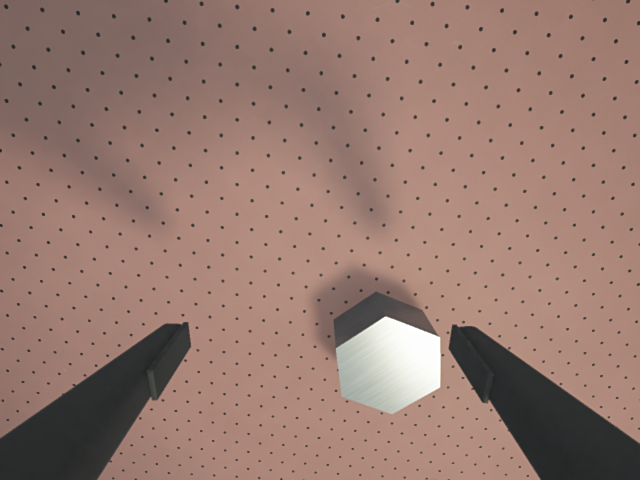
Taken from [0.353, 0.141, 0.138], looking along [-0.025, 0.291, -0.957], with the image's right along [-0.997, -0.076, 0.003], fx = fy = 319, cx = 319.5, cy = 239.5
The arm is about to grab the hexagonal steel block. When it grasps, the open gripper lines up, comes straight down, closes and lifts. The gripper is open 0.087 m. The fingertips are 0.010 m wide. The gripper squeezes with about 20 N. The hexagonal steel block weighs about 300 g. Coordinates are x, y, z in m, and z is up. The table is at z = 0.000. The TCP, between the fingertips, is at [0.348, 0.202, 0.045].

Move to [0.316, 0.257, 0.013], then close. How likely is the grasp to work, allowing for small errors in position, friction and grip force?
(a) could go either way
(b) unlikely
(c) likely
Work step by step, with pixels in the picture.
Open fingertips: [287, 398] and [466, 399]
Their height above the table: 0.013 m
Way in: clear.
The fingers overlap it by 0.010 m from their tips.
They only catch its edge, so the first finger pushes it aside.
Answer: b

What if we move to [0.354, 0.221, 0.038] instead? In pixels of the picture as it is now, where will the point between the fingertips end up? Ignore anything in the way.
[301, 366]

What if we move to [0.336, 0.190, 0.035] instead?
[356, 292]

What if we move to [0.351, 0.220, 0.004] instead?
[312, 317]

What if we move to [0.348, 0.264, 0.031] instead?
[309, 439]
